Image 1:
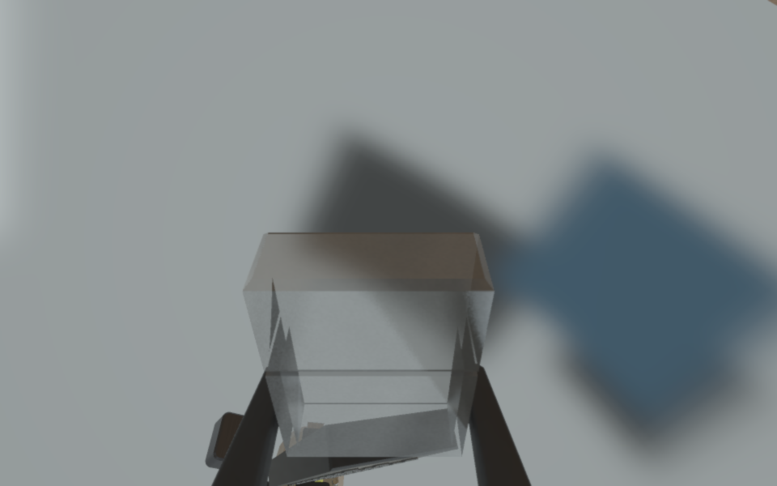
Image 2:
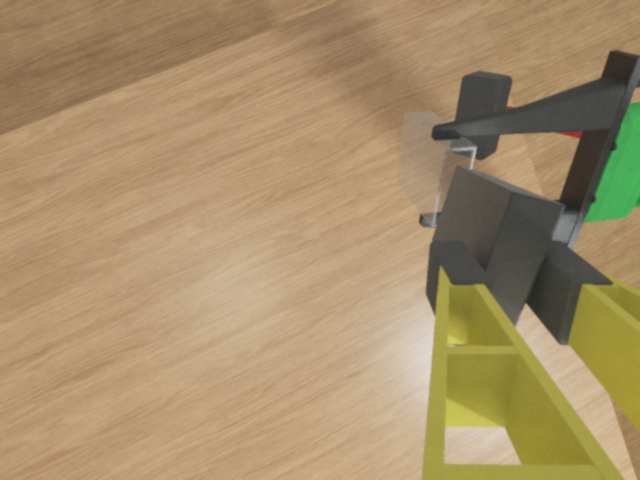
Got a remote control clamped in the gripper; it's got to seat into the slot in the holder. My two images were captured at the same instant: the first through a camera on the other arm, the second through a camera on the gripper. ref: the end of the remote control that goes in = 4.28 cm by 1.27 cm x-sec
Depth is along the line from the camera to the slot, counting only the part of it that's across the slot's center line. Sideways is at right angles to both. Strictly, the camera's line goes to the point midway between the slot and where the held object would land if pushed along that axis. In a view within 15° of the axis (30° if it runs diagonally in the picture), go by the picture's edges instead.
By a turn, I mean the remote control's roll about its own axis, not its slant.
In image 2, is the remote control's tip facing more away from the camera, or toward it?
away
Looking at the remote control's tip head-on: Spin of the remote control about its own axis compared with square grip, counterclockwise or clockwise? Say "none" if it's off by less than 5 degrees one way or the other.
counterclockwise
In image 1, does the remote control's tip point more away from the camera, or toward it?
toward
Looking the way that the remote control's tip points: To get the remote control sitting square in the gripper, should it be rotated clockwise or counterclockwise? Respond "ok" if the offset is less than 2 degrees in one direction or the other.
counterclockwise
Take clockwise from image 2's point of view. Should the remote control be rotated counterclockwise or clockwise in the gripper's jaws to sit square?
counterclockwise
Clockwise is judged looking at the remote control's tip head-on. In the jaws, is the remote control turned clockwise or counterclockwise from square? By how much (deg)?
counterclockwise, 15 degrees
